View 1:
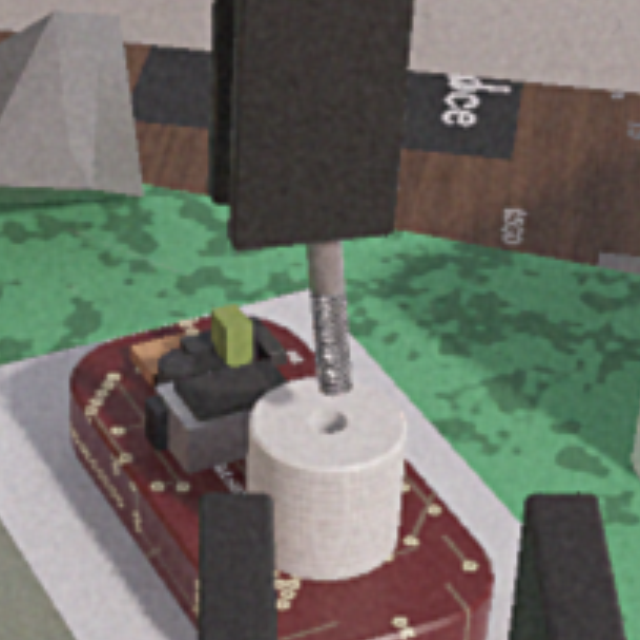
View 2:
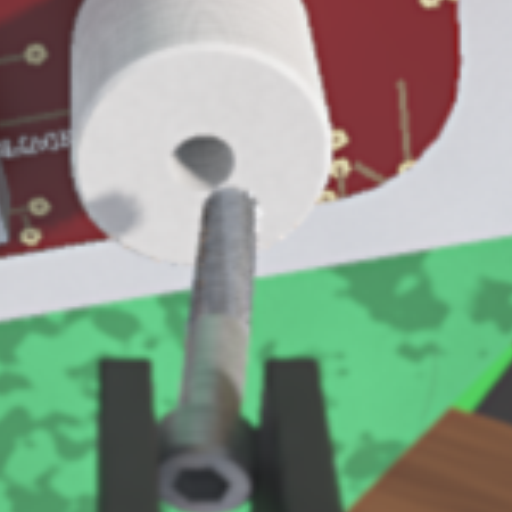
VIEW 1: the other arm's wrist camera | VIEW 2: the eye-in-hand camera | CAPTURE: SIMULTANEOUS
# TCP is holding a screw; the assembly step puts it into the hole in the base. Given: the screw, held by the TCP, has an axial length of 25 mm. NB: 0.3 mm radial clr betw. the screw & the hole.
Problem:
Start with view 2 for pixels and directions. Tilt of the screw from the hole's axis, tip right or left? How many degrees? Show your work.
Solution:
Tip at (231, 208)
20 mm back along its center line: (207, 425)
If it were straight, that would be at (255, 404)
The difference has a component of 50.4 px left
At about 17.32 px/mm, that's 50.4 / 17.32 = 2.9 mm
Its rear end leans asin(2.9 / 20) = 8° that way, so its tip points right
Answer: 8 degrees right
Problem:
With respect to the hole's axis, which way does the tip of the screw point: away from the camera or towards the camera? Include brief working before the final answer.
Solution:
If it were straight, the screw would be seen about 34° from end-on
It's seen about 39° from end-on
Its rear end leans 39 - 34 = 5° away from the camera, so its tip points towards the camera
Answer: Towards
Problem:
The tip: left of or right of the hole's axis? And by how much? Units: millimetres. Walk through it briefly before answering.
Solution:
Tip at (231, 208), hole at (202, 163)
Gap along the axis ≈ 5.6 mm
Pushed straight in, it lands at (225, 162)
Its miss has a component of 23.2 px right
Scale that way ≈ 14.63 px/mm
Offset = 23.2 / 14.63 = 1.6 mm
Answer: 1.6 mm right
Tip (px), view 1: (335, 388)
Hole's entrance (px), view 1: (328, 421)
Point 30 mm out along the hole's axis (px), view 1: (343, 186)
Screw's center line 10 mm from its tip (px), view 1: (328, 307)
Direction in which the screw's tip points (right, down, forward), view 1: [0.10, 0.81, 0.58]
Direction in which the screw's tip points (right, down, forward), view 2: [0.13, -0.74, 0.66]
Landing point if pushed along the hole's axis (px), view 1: (332, 429)
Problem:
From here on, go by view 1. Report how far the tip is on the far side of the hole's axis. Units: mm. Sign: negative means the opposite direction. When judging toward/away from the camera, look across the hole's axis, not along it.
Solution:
-1.5
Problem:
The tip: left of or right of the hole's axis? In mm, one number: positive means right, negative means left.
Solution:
0.6
